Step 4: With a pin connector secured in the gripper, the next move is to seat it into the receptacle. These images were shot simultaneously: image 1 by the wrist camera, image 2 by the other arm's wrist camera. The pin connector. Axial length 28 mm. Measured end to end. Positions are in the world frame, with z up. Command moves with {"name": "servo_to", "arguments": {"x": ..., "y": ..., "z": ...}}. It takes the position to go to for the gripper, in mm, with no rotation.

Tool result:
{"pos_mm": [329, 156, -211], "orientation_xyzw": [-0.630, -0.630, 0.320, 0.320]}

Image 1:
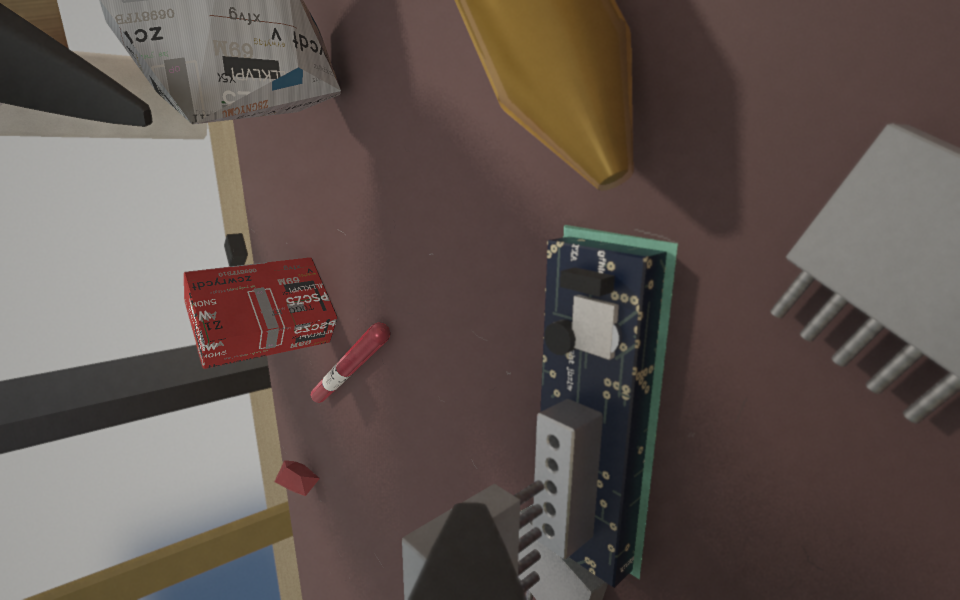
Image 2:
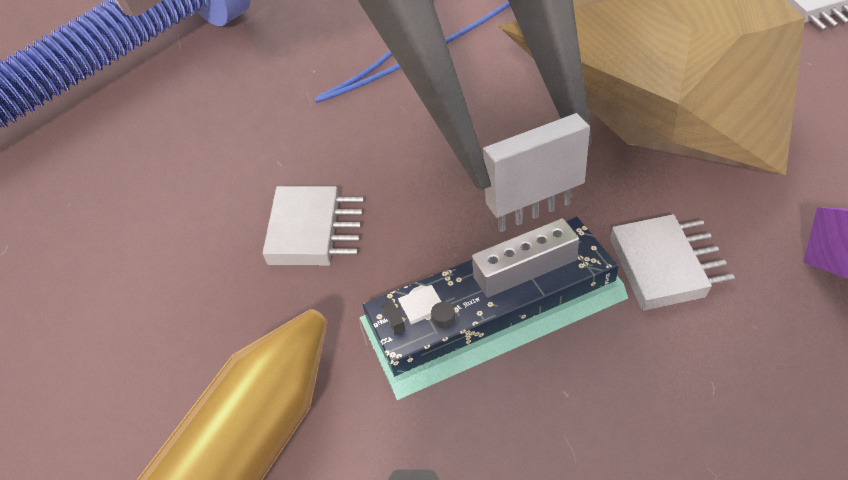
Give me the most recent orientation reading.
[-0.630, -0.630, 0.320, 0.320]
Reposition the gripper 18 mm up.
{"name": "servo_to", "arguments": {"x": 329, "y": 156, "z": -193}}
